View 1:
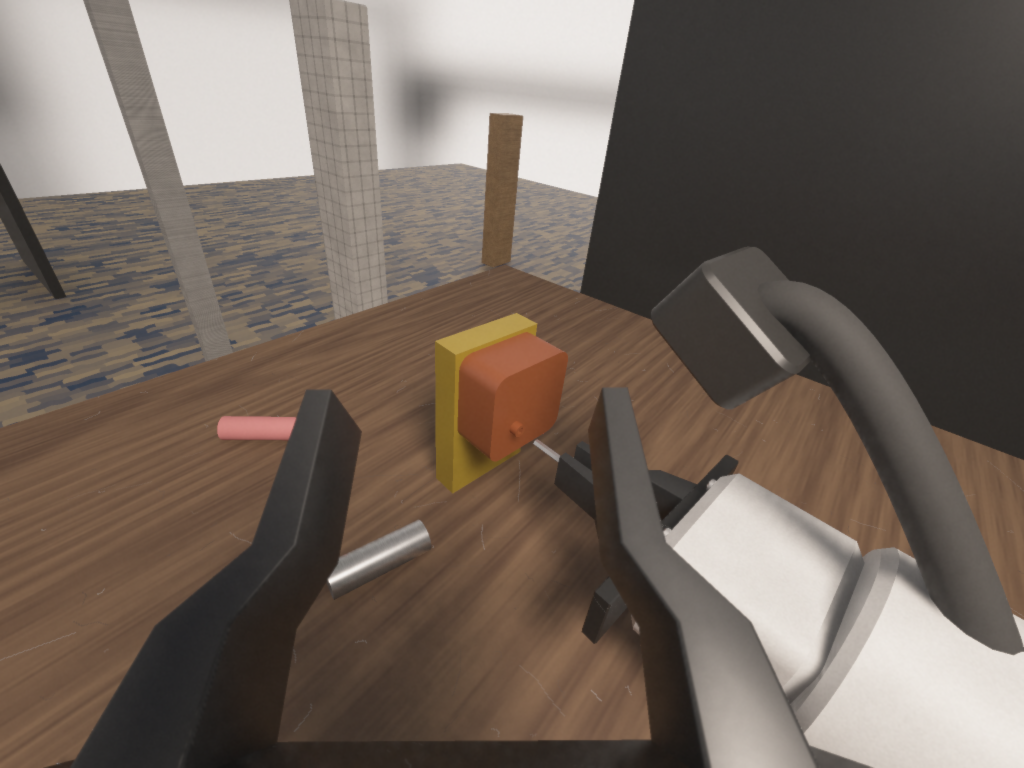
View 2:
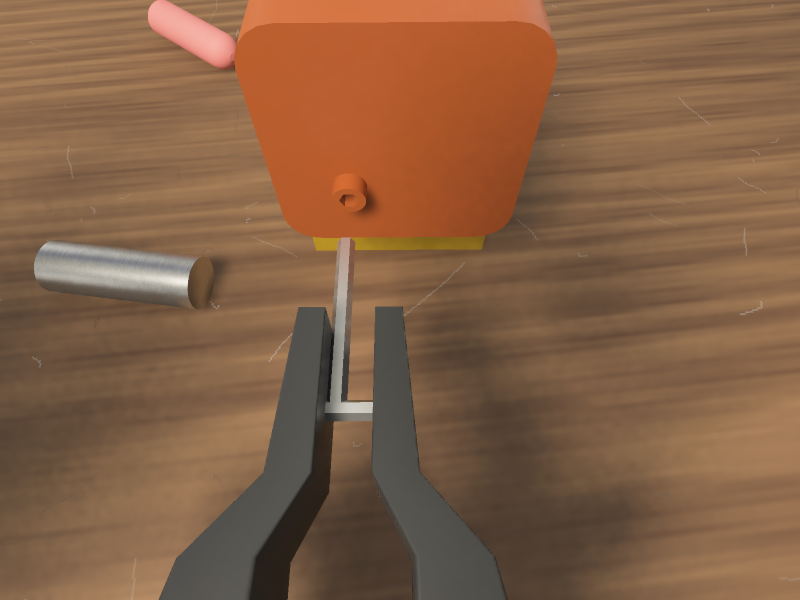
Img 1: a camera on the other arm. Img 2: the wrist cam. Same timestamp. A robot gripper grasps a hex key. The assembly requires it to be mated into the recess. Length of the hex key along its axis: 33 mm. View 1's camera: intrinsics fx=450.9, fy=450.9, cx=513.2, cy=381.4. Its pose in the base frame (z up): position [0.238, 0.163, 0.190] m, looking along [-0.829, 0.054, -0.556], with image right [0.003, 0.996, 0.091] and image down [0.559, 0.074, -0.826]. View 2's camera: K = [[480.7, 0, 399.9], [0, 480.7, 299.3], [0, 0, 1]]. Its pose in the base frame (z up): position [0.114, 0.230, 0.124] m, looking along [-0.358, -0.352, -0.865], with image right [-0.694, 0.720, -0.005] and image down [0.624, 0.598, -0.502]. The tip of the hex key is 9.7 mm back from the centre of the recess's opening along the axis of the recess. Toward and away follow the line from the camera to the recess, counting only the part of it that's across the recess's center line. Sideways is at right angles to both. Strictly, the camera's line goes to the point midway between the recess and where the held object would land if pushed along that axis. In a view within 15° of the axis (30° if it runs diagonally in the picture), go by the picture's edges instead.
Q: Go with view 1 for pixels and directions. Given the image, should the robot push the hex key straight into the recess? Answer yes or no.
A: Yes. It's lined up and straight, so push it straight in.

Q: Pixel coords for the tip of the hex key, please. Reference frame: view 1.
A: (535, 441)

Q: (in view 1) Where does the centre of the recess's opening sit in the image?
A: (520, 431)

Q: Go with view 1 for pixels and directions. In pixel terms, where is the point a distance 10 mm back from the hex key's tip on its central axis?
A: (551, 453)

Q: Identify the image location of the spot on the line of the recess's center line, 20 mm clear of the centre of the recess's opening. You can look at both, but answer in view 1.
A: (552, 454)

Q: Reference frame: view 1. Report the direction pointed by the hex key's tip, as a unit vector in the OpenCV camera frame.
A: [-0.70, -0.46, 0.55]

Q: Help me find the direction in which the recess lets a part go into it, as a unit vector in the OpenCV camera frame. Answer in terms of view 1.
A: [-0.70, -0.45, 0.56]

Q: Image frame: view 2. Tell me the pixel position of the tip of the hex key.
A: (346, 241)

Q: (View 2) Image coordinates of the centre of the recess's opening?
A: (348, 200)

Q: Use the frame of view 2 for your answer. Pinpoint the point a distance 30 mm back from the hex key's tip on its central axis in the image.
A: (336, 403)

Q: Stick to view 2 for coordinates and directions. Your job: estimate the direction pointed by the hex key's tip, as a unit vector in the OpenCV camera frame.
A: [0.00, -0.87, 0.50]

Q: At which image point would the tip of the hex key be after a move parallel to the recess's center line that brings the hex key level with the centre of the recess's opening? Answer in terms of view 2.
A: (349, 200)

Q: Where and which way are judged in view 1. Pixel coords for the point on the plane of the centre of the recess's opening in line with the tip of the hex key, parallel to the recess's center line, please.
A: (520, 431)
